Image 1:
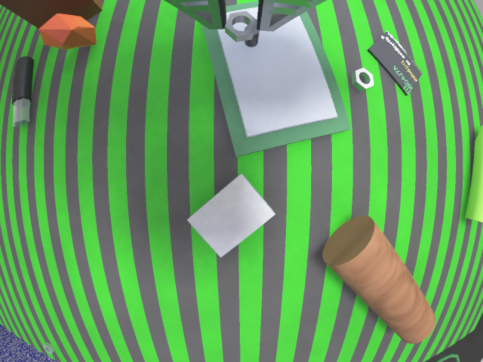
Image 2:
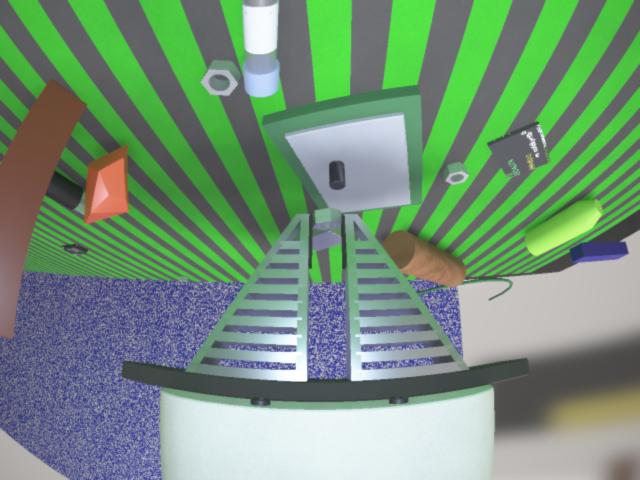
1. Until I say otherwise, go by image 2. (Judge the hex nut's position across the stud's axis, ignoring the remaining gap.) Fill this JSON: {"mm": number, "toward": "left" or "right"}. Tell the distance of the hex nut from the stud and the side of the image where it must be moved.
{"mm": 4.4, "toward": "right"}
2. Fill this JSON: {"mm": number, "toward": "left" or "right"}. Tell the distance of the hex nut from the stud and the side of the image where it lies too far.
{"mm": 4.4, "toward": "left"}
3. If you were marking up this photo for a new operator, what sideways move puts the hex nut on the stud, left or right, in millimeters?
Right, 4.4 mm
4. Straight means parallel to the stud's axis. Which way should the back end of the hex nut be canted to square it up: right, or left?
It should be canted left.
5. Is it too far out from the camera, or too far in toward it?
Too far out from the camera, 5.7 mm.
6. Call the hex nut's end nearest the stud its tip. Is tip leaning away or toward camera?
toward
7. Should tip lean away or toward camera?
away
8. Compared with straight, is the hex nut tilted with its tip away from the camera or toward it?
It's tilted with its tip toward the camera.
